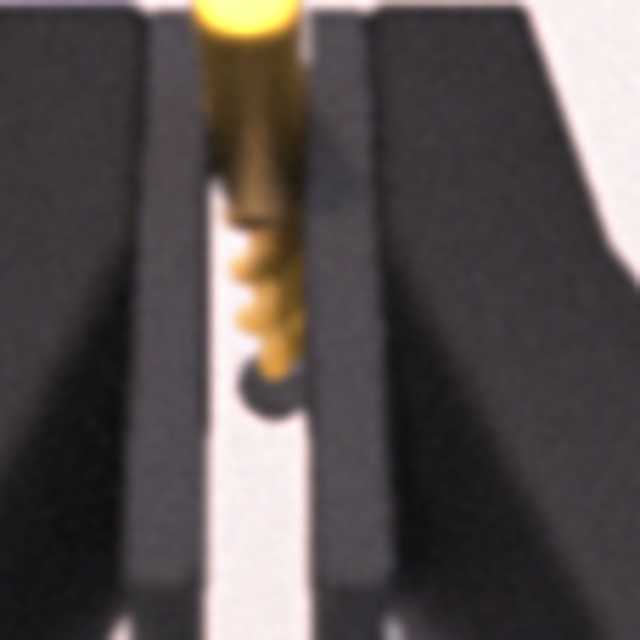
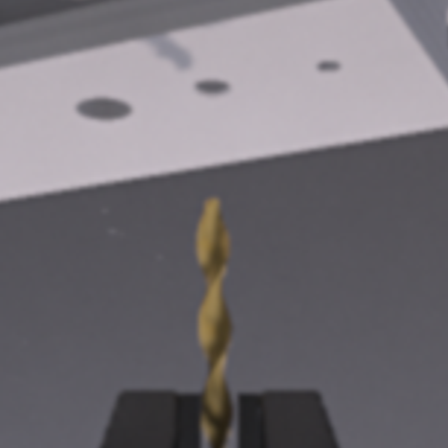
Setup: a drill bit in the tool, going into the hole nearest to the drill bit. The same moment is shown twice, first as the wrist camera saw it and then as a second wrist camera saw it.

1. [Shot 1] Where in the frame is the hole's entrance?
(275, 384)
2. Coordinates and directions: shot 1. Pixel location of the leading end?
(274, 341)
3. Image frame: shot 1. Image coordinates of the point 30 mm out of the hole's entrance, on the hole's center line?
(278, 262)
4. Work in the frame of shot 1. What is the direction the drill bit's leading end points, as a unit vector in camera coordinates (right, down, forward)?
[0.02, 0.30, 0.95]
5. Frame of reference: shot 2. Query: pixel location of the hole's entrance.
(211, 88)
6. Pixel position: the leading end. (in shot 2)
(212, 203)
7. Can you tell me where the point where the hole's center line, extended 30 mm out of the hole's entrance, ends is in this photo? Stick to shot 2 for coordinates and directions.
(211, 336)
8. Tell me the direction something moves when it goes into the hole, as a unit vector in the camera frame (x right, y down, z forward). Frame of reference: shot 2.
[0.00, -0.99, 0.17]
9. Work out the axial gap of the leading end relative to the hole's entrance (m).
0.0143 m
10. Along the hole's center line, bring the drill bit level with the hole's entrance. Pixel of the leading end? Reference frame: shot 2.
(212, 86)
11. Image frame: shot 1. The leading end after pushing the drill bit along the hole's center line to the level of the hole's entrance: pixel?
(273, 393)
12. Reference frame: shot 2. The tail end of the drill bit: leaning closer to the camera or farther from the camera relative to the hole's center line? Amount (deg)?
Farther, 2°
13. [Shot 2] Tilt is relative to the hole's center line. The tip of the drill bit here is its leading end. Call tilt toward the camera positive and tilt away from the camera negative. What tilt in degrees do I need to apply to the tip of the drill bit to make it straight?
-2°
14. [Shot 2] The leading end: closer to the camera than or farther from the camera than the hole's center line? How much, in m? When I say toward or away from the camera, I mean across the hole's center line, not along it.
Closer, 0.0005 m
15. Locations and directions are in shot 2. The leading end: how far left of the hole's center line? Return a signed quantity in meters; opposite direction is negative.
-0.0001
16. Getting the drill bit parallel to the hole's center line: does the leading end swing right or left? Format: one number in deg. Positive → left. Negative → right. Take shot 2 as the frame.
-1
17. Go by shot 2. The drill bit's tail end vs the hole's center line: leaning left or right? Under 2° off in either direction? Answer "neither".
neither
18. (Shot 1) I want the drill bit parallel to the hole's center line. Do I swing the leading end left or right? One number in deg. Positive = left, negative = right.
1
